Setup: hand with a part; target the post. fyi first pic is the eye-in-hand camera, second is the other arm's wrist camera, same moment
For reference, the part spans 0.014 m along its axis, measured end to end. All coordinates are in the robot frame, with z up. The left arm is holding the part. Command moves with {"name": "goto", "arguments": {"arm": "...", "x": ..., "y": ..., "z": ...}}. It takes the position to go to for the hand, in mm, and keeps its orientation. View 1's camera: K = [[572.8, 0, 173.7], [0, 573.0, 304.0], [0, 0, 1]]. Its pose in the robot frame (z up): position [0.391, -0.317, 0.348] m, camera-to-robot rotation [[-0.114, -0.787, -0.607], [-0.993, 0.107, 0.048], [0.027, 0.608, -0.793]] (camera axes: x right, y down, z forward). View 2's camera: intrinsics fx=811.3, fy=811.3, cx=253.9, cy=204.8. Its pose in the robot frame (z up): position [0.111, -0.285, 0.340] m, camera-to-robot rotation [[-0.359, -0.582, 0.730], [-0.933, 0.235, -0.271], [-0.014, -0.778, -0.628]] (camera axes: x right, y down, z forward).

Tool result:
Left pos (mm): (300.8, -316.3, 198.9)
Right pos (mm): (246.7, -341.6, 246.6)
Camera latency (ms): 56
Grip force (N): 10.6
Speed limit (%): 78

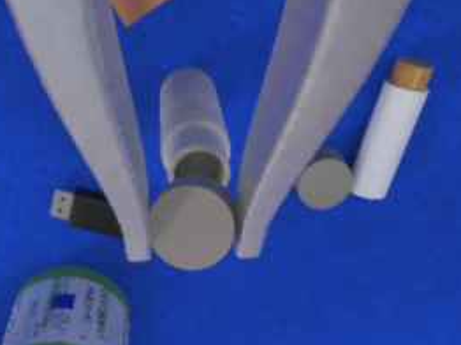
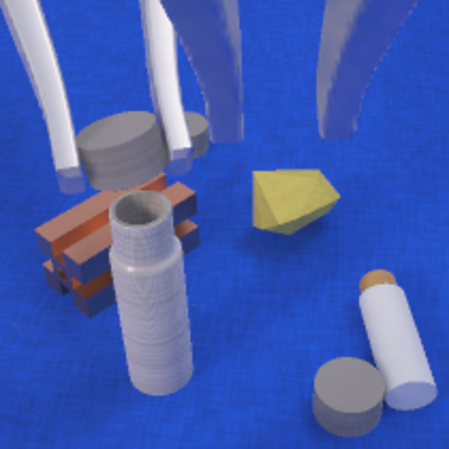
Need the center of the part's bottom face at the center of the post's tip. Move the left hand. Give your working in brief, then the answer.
Now at (300.8, -316.3, 198.9)
Move by (4.1, -2.6, -18.2)
x: 300.8 + 4.1 = 304.9
y: -316.3 - 2.6 = -318.9
z: 198.9 - 18.2 = 180.7
So: {"name": "goto", "arguments": {"arm": "left", "x": 304.9, "y": -318.9, "z": 180.7}}
